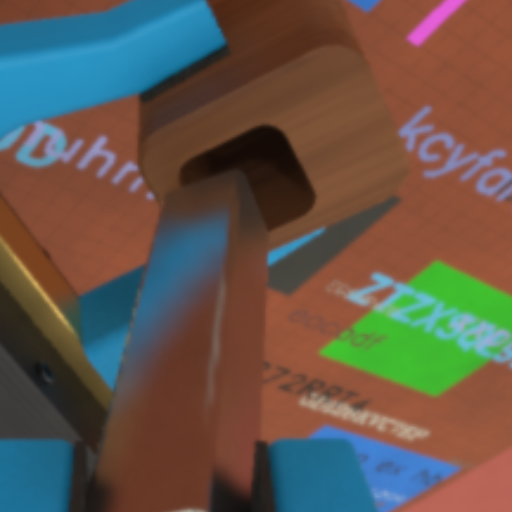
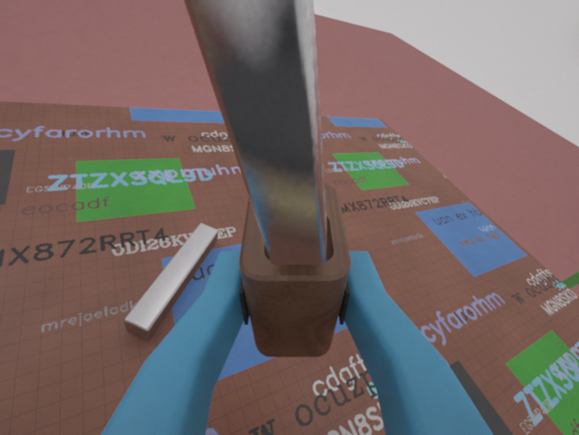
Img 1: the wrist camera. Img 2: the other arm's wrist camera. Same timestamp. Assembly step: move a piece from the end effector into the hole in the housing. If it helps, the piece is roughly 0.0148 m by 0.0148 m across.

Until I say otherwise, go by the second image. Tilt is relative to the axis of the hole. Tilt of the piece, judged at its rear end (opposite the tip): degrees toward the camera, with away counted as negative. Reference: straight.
4.1°
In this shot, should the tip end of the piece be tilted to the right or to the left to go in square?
It should be tilted to the left.
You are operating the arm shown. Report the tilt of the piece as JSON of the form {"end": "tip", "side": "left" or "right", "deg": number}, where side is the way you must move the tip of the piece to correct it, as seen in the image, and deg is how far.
{"end": "tip", "side": "left", "deg": 7.5}
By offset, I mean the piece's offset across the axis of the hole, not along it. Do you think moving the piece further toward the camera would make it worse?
Yes
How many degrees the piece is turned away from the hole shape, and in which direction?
5.4° clockwise
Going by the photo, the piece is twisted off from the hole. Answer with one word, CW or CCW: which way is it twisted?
CW
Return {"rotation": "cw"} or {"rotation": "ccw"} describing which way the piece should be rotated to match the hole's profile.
{"rotation": "ccw"}
